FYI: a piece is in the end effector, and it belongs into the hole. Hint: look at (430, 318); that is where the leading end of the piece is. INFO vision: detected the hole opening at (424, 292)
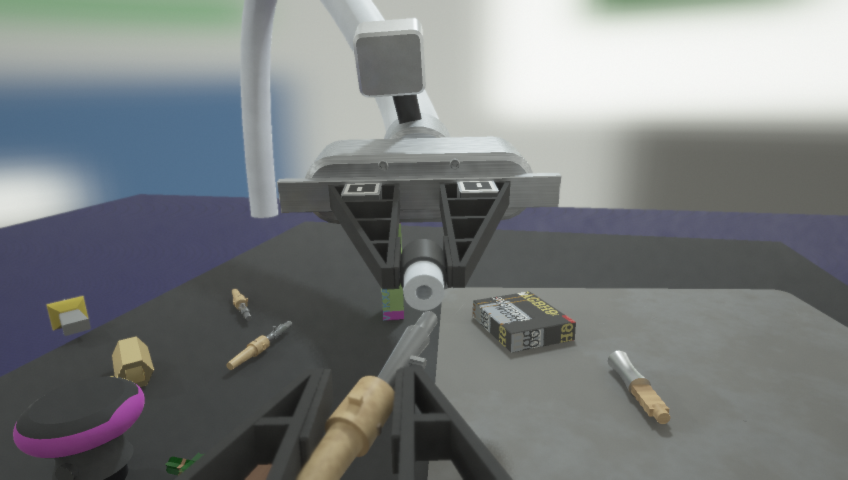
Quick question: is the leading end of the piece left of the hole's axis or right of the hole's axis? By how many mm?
right, 1.3 mm
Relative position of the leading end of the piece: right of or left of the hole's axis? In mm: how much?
right, 1.3 mm
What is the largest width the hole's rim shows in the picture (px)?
16 px
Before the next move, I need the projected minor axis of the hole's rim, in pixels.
14 px
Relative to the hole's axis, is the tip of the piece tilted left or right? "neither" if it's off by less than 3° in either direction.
right
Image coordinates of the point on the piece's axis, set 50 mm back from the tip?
(325, 466)
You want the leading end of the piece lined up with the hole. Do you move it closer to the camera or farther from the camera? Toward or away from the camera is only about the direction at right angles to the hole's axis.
farther
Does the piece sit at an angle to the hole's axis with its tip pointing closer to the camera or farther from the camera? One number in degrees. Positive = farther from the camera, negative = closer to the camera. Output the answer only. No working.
-1
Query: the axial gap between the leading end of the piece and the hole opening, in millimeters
21.6 mm
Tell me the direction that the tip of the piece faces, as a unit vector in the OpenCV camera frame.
[0.39, -0.40, 0.83]
